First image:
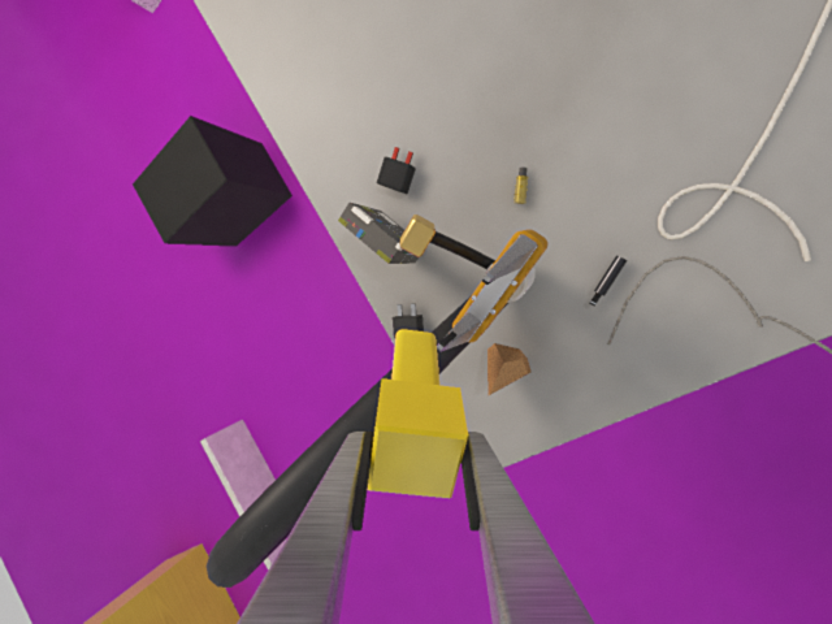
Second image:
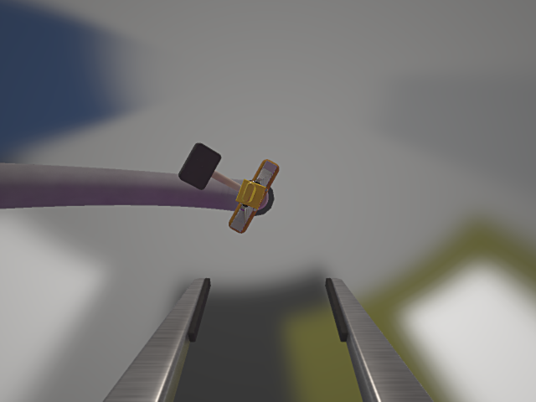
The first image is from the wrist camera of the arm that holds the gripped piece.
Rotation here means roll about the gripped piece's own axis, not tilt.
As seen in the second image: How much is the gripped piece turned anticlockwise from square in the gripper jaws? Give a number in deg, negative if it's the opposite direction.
8
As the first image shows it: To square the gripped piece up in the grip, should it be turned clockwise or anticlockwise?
anticlockwise
